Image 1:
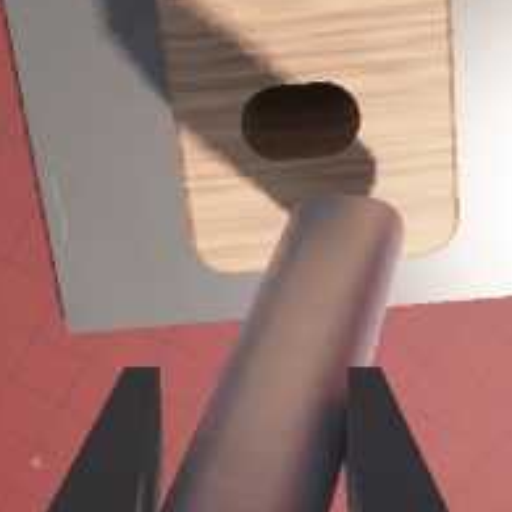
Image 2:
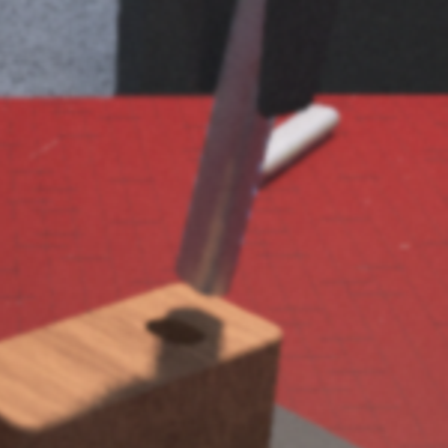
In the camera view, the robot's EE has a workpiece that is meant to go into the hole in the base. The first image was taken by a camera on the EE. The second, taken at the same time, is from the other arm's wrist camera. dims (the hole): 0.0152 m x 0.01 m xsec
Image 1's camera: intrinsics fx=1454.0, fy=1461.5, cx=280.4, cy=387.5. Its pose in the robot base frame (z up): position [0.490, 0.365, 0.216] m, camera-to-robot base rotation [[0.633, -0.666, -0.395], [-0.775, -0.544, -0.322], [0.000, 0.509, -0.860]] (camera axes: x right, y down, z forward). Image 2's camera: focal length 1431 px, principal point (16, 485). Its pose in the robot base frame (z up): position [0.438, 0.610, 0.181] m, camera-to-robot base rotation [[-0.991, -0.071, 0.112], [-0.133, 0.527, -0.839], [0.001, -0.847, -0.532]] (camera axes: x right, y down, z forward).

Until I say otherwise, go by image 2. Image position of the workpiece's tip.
(202, 279)

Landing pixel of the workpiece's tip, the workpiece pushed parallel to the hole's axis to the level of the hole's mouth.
(199, 310)

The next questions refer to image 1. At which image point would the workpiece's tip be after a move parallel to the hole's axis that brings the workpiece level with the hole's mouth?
(344, 205)

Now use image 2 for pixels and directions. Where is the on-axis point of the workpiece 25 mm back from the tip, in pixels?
(227, 179)

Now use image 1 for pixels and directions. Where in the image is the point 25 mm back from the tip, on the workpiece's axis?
(311, 328)

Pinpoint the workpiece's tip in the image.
(346, 230)

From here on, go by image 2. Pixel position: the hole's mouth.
(174, 331)

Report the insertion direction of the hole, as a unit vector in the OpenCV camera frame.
[0.00, 0.85, 0.53]

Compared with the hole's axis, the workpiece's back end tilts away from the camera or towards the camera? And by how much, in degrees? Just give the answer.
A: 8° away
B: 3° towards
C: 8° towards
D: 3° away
C

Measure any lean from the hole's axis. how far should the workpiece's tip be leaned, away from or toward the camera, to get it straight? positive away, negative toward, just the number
-8°

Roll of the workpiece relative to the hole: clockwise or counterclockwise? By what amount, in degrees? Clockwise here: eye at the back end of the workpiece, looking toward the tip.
6° clockwise

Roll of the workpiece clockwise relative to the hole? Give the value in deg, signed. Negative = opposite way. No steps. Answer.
6

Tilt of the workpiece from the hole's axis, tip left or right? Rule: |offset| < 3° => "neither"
Left

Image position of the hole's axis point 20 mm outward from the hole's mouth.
(180, 246)

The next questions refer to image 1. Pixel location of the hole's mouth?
(300, 121)

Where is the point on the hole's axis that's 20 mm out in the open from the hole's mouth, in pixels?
(302, 183)

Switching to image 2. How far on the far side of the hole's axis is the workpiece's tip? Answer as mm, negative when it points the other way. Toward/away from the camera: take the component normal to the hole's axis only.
11.6

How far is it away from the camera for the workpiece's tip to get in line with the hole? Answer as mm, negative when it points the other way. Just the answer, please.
-11.6
